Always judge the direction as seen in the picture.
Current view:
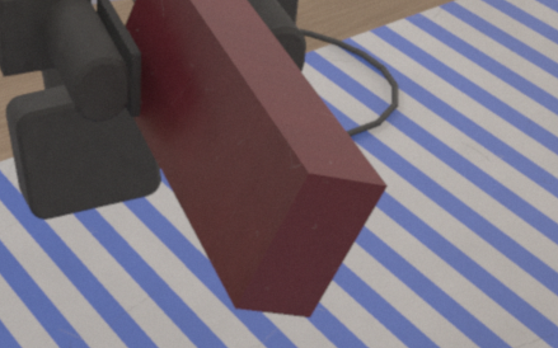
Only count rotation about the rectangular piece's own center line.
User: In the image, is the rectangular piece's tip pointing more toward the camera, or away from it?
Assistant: toward
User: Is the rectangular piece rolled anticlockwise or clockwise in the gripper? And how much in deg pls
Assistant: 22° clockwise
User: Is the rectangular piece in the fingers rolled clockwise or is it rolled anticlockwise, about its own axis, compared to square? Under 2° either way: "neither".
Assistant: clockwise
